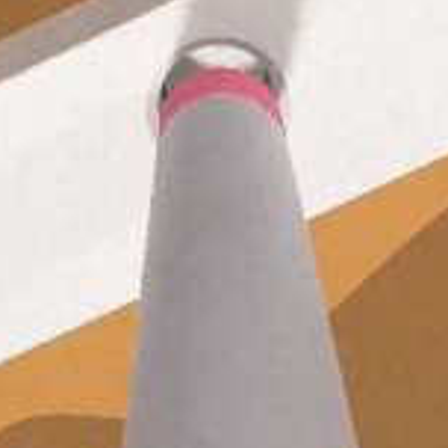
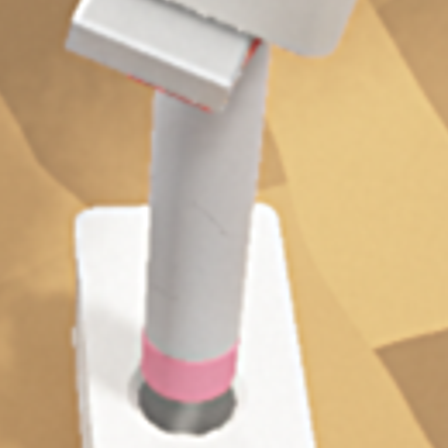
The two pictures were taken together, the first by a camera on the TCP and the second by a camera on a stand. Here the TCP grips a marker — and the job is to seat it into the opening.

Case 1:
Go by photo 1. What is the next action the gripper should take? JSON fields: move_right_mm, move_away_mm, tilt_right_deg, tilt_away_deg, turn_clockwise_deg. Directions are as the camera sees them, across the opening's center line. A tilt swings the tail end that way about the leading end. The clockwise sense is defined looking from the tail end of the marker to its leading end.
{"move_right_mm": 0.0, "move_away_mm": 0.1, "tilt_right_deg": 2, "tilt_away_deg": -1, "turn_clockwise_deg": 0}
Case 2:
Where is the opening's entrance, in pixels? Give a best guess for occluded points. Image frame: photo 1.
[218, 108]
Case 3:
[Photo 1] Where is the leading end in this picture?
[220, 124]
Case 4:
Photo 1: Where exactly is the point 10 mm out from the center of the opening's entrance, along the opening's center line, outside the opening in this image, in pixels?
[221, 132]
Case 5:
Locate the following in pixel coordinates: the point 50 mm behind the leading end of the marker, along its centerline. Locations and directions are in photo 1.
[231, 317]
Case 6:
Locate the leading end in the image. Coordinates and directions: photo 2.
[188, 367]
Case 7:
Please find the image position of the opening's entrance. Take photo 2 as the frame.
[187, 393]
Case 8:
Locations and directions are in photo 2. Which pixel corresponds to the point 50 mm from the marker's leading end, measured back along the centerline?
[203, 179]
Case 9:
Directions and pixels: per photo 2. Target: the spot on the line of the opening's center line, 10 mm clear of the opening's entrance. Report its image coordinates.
[189, 357]
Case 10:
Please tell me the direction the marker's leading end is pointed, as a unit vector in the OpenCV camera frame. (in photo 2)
[-0.05, 0.60, 0.80]
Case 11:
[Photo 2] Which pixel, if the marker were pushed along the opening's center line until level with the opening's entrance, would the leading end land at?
[187, 392]
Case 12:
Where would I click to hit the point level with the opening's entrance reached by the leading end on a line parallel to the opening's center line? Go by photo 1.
[218, 108]
